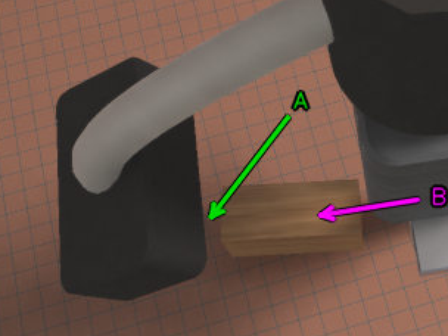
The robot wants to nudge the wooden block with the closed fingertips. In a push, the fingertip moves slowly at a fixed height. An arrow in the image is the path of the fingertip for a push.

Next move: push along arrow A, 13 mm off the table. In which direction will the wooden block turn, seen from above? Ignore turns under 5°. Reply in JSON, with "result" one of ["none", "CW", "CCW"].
{"result": "CCW"}

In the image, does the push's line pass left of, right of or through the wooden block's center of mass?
Left of it

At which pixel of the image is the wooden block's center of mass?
[294, 218]

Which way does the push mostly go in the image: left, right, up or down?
down

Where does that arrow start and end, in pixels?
From [288, 117] to [211, 216]
